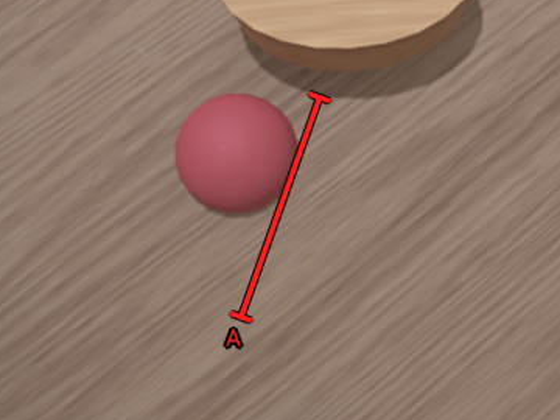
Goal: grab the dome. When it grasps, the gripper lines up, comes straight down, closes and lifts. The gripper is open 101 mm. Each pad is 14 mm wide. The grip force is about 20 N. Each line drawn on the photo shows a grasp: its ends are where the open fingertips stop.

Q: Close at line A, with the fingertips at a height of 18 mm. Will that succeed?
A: No
